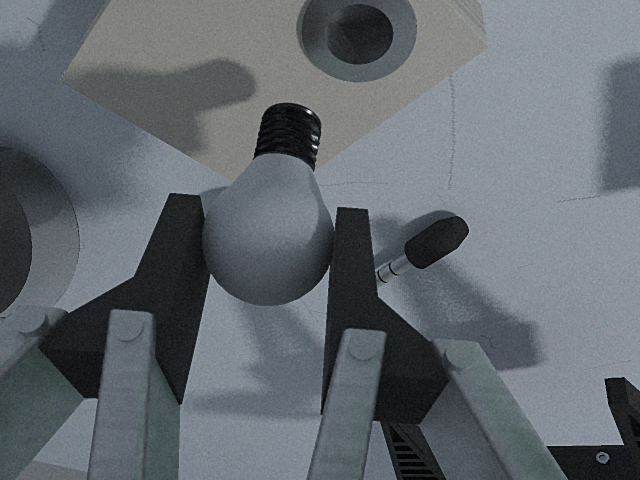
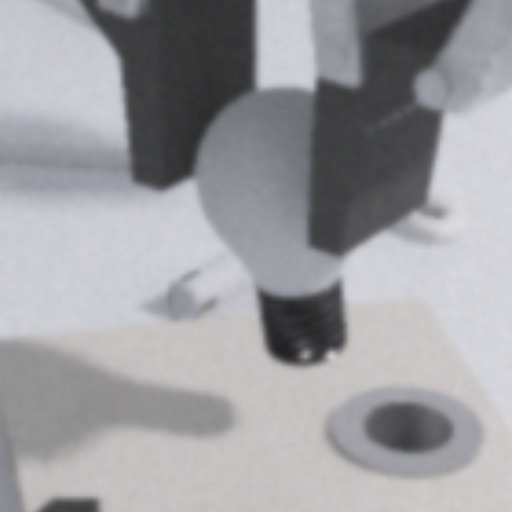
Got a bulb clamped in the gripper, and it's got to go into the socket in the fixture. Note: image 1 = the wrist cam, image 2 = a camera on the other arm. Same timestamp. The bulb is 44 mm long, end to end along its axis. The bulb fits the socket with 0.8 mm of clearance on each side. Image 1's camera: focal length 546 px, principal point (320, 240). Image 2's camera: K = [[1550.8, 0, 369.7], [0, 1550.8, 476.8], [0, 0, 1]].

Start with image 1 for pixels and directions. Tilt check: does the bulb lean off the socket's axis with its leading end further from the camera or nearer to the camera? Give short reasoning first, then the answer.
Leading end at (292, 121)
30 mm back along its center line: (269, 238)
If it were straight, that would be at (278, 227)
The difference has a component of 13.0 px further from the camera
At about 2.91 px/mm, that's 13.0 / 2.91 = 4.5 mm
Its back end leans asin(4.5 / 30) = 9° that way, so its leading end points nearer to the camera
Answer: nearer

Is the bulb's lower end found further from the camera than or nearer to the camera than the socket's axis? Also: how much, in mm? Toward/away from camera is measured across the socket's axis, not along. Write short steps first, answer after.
Image 1: leading end at (292, 121), socket at (358, 35)
Image 2: leading end at (306, 343), socket at (407, 427)
Let g be the gap along the axis, d the offset away from image 1's camera, and s the offset to the right in image 1
s ≈ -13.2 mm
In image 1 it looks 18.4 mm out along the axis: 0.57 g + 0.82 d + 0.07 s = 18.4
In image 2 it looks 11.9 mm out along the axis: 0.83 g - 0.48 d - 0.28 s = 11.9
Solving: g = 16.8 mm, d = 11.9 mm
Answer: 11.9 mm further

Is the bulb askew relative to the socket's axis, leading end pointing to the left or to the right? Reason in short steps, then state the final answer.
Leading end at (292, 121)
30 mm back along its center line: (269, 238)
If it were straight, that would be at (278, 227)
The difference has a component of 9.4 px to the left
At about 5.03 px/mm, that's 9.4 / 5.03 = 1.9 mm
Its back end leans asin(1.9 / 30) = 4° that way, so its leading end points to the right
Answer: right

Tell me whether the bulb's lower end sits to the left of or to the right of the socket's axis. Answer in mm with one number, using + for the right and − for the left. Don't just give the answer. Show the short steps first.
Leading end at (292, 121), socket at (358, 35)
Gap along the axis ≈ 16.8 mm
Pushed straight in, it lands at (298, 73)
Its miss has a component of 56.2 px to the left
Scale that way ≈ 4.25 px/mm
Offset = 56.2 / 4.25 = 13.2 mm
Answer: -13.2
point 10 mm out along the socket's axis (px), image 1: (357, 63)
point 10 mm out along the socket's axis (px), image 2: (412, 377)
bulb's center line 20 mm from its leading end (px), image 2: (293, 237)
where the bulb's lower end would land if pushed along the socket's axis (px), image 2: (302, 429)

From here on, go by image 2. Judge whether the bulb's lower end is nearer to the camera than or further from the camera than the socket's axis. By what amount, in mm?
3.0 mm nearer
